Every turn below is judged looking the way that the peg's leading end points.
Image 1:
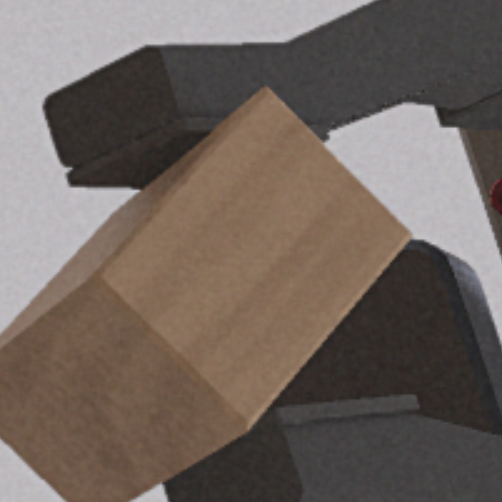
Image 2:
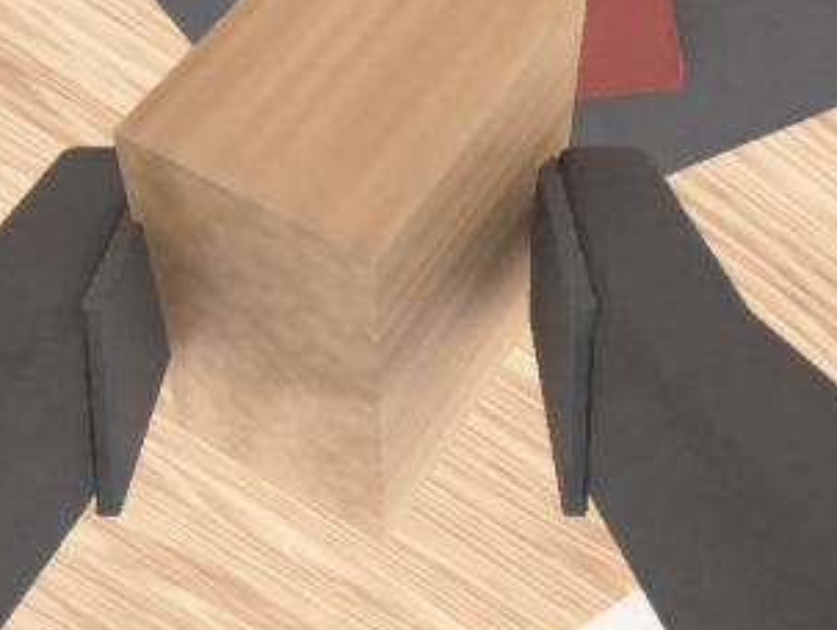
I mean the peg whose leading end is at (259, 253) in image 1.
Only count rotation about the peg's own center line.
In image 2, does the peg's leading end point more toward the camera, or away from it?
away

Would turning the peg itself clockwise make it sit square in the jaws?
no
